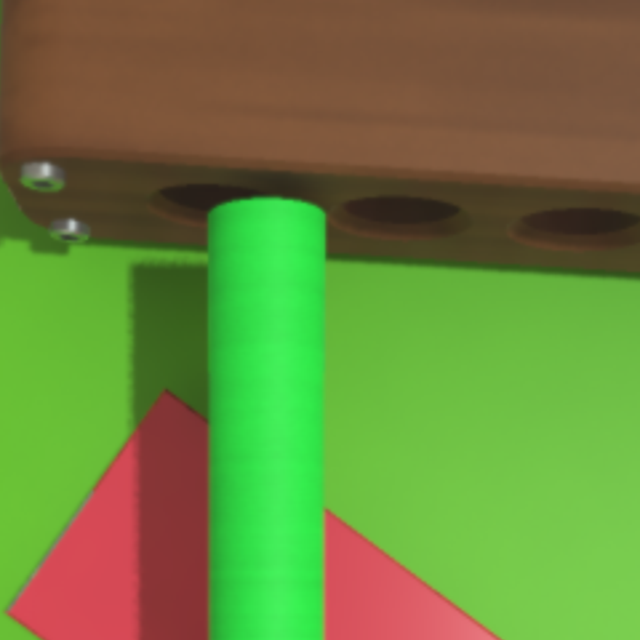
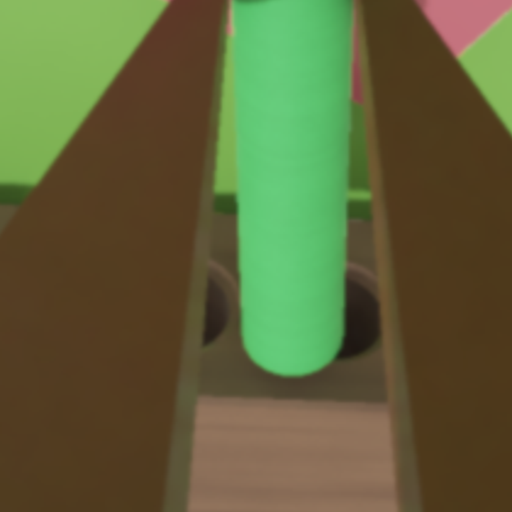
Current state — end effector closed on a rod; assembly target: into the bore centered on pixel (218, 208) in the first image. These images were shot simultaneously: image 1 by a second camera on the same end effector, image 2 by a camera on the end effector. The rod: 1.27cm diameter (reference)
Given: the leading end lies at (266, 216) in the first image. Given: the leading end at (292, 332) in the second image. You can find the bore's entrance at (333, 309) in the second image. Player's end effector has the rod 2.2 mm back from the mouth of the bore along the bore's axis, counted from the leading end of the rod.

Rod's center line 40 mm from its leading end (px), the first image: (266, 590)
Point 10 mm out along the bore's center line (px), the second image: (339, 260)
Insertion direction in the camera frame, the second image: [-0.06, 0.77, 0.63]
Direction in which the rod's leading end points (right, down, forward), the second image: [0.00, 0.78, 0.63]
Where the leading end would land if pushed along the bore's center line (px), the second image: (291, 342)
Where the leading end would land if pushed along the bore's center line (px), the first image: (267, 196)
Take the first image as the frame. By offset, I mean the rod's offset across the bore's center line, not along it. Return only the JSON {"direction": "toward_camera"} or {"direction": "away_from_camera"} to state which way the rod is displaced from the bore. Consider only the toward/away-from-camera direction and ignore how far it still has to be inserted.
{"direction": "toward_camera"}
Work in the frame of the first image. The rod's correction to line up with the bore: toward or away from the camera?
Away
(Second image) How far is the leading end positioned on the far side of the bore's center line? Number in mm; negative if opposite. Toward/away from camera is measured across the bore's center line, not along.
-5.9
